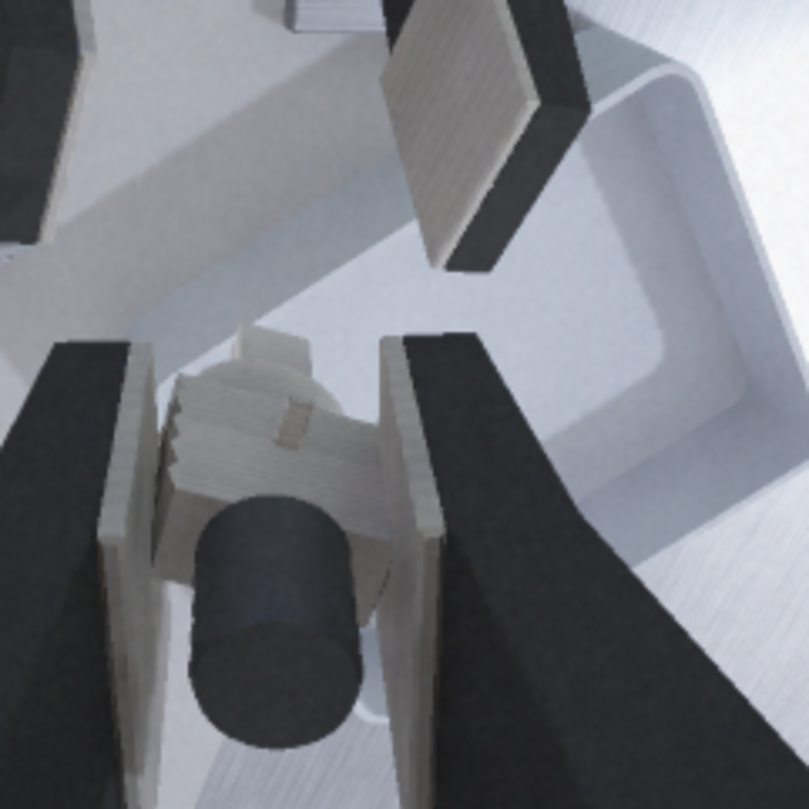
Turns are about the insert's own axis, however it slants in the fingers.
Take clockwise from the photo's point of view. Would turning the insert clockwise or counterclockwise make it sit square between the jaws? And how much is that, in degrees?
counterclockwise, 18°
